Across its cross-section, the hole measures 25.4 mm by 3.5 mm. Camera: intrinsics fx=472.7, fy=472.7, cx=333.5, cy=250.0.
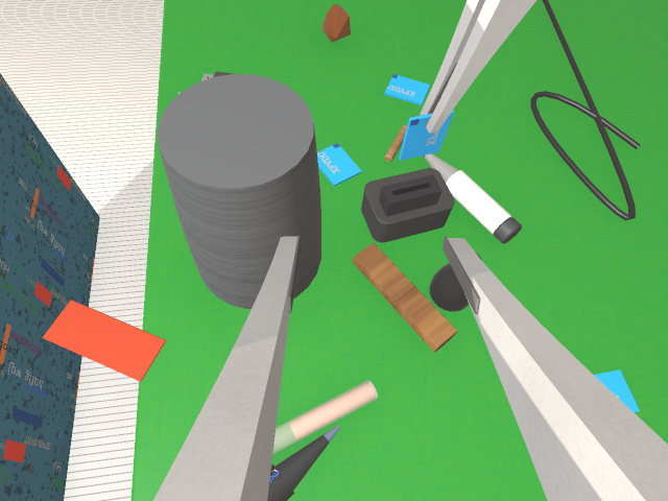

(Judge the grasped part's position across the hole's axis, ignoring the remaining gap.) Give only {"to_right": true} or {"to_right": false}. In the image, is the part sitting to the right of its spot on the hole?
{"to_right": false}
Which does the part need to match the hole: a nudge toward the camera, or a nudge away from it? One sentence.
It needs a nudge toward the camera.
